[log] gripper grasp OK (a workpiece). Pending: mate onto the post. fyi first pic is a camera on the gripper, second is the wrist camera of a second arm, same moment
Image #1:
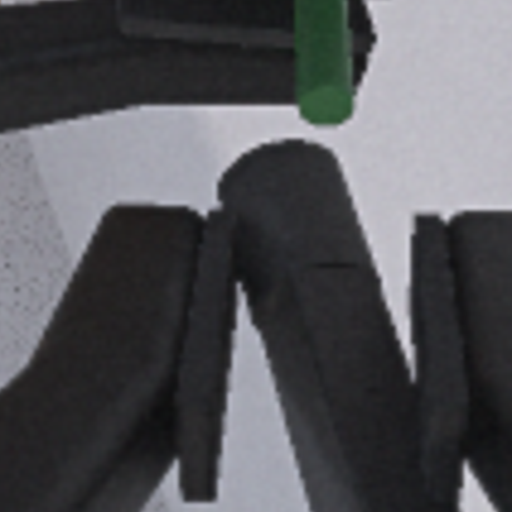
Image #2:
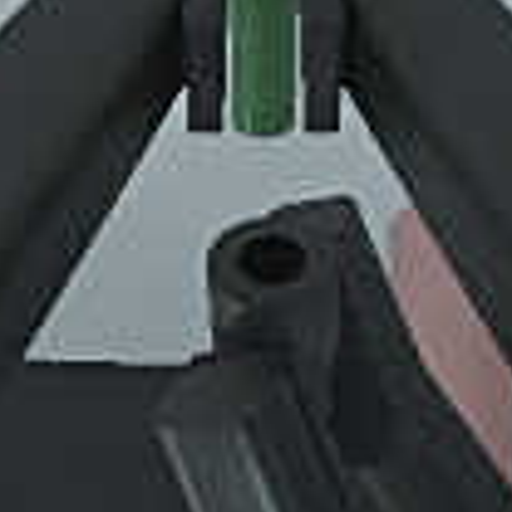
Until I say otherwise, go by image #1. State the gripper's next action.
Swing the workpiece's rear end 12° left and 3° towards the camera, pivoting on its leading end. Shift the workpiece 4.6 mm right and 2.1 mm away from the camera. Then push it straight on.
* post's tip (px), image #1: (326, 107)
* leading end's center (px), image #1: (278, 179)
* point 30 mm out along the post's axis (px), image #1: (343, 371)
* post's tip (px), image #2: (263, 121)
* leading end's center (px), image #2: (271, 259)
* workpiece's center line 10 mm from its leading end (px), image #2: (273, 330)
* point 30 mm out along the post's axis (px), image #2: (263, 384)
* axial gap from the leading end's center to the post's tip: 10.9 mm
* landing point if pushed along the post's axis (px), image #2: (272, 153)
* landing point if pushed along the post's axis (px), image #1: (276, 93)
